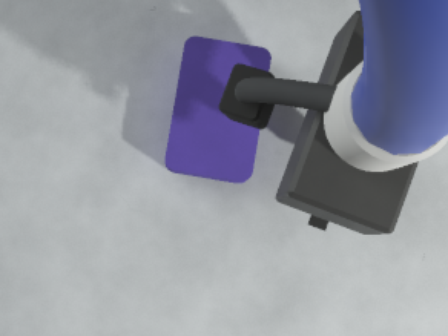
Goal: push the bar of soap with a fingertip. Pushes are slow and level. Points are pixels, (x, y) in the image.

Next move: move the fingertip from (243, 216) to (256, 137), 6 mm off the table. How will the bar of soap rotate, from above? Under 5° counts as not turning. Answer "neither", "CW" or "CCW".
CCW
